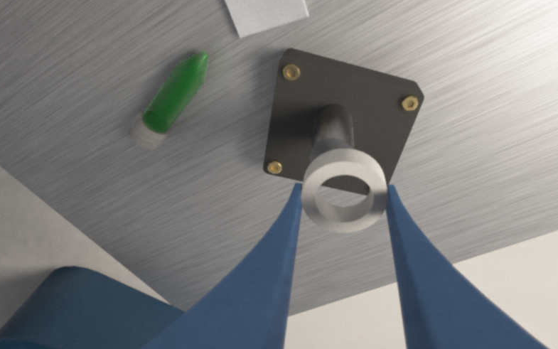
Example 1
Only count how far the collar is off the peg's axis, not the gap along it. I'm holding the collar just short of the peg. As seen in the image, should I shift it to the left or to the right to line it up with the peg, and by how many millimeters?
To the left, 4.2 mm
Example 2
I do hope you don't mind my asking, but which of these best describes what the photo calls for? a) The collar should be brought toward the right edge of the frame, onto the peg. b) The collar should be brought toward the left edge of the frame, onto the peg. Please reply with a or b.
b
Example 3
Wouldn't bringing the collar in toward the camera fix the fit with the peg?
Yes
